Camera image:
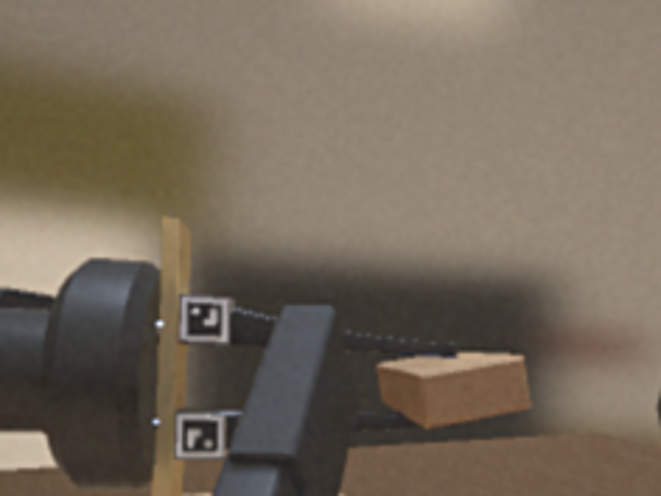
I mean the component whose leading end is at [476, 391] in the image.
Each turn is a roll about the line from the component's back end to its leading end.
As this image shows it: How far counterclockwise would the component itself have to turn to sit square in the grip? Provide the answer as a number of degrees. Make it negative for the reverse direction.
-12
